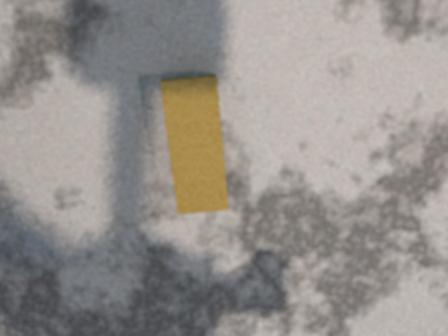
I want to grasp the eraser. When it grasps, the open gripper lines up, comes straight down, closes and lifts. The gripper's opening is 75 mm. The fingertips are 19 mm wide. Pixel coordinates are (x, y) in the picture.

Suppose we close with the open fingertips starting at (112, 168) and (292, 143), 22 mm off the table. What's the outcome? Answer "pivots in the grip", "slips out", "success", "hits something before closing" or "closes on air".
closes on air
